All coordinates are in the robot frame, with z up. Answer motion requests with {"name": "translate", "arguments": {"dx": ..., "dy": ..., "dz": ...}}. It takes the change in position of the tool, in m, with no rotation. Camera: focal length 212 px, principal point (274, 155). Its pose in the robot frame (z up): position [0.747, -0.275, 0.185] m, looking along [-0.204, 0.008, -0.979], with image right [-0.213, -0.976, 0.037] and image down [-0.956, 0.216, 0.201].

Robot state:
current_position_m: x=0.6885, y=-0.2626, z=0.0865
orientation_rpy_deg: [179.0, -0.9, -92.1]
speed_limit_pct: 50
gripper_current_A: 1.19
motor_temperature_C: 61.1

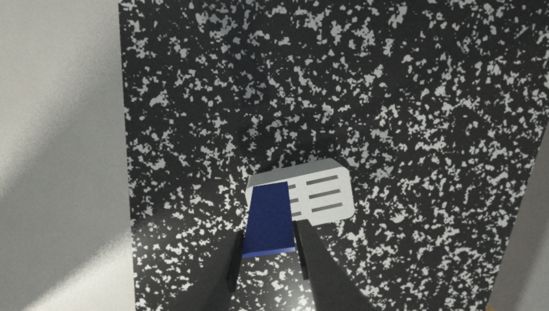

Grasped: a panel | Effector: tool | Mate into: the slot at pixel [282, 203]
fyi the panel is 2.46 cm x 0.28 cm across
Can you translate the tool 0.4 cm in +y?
{"name": "translate", "arguments": {"dx": 0.0000, "dy": 0.0040, "dz": 0.0000}}

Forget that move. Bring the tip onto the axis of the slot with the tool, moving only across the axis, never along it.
{"name": "translate", "arguments": {"dx": -0.0199, "dy": -0.0055, "dz": 0.0000}}
